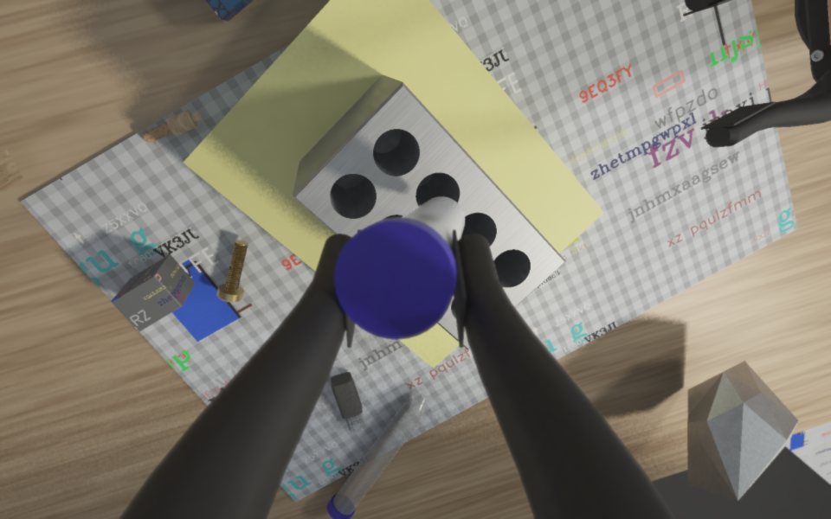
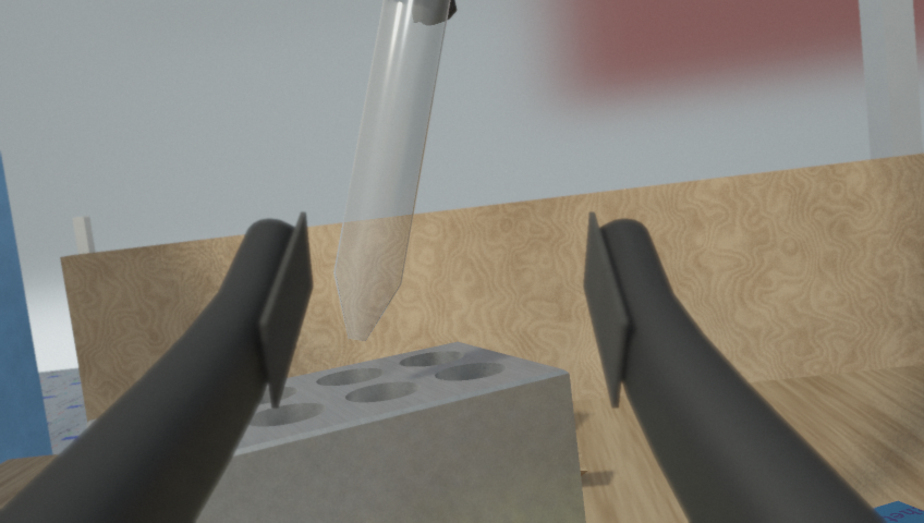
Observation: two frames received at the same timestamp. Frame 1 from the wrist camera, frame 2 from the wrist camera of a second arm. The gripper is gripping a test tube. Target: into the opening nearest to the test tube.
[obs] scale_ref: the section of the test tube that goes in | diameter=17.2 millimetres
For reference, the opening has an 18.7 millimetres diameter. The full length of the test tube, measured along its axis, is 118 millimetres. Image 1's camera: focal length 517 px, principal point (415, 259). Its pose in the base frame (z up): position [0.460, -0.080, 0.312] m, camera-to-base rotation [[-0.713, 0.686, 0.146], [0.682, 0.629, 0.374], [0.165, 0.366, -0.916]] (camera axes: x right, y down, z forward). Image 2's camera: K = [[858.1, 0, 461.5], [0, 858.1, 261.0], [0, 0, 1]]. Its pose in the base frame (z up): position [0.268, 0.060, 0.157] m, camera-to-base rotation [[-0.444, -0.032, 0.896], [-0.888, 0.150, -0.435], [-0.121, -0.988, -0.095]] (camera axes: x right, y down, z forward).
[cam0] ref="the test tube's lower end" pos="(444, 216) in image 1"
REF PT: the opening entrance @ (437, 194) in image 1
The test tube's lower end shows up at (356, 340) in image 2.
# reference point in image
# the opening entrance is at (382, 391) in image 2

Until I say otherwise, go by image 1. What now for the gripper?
Tilt the test tube's rear end 17° to the right and 12° toward the bottom of the picture, pivoting on its tip. Shift the test tube 5.2 mm toward the top of the picture. Then slide it straight in.

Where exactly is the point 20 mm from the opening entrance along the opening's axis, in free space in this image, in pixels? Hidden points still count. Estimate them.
(448, 208)

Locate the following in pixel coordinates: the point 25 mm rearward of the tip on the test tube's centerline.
(439, 223)

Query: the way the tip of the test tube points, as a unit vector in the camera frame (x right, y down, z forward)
[0.13, -0.18, 0.98]

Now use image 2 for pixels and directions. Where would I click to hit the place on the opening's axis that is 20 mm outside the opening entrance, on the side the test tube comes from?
(372, 312)

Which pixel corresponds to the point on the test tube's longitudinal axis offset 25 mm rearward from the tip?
(374, 241)

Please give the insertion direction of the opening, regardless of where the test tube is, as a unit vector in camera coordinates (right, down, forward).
[0.12, 0.99, 0.09]

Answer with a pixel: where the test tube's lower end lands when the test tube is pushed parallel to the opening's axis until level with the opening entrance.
(363, 392)

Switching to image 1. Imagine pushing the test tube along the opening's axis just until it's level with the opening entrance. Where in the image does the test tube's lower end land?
(437, 207)

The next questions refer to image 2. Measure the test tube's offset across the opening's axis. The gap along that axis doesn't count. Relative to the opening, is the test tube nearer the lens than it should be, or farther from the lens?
Farther

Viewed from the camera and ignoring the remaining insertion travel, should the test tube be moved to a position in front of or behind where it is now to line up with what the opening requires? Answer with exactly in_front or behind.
in_front
